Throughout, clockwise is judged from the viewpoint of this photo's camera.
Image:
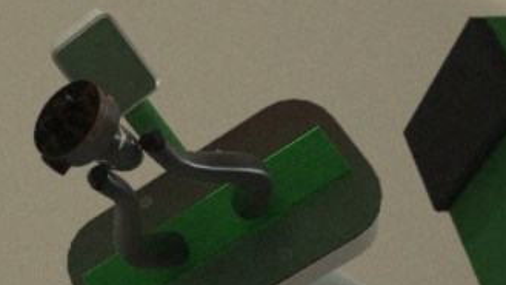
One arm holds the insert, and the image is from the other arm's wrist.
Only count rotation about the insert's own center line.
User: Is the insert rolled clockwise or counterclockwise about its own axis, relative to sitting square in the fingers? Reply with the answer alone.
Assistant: counterclockwise
